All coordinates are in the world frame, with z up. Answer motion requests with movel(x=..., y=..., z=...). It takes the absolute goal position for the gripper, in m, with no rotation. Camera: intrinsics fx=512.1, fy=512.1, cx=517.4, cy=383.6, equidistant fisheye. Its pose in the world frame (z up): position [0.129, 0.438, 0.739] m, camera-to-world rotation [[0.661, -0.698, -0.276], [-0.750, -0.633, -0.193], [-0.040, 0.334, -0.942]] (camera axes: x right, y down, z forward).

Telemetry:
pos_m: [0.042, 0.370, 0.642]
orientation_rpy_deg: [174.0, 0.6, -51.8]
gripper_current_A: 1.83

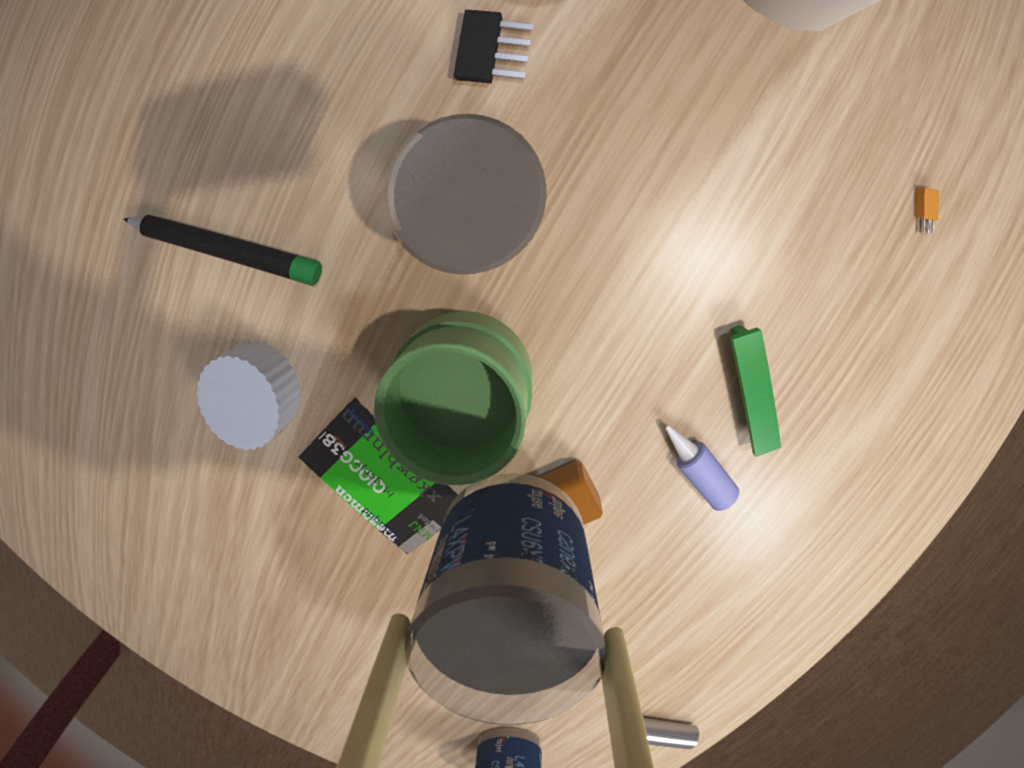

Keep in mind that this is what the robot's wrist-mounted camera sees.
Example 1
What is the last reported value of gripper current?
1.83 A
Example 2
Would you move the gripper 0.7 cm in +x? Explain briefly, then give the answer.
Now at [0.042, 0.370, 0.642]
Move by [0.007, 0.000, 0.000]
x: 0.042 + 0.007 = 0.049
y: 0.370 + 0.000 = 0.370
z: 0.642 + 0.000 = 0.642
Answer: movel(x=0.049, y=0.370, z=0.642)
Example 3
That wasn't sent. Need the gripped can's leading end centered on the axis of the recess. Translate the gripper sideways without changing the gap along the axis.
movel(x=0.051, y=0.414, z=0.642)
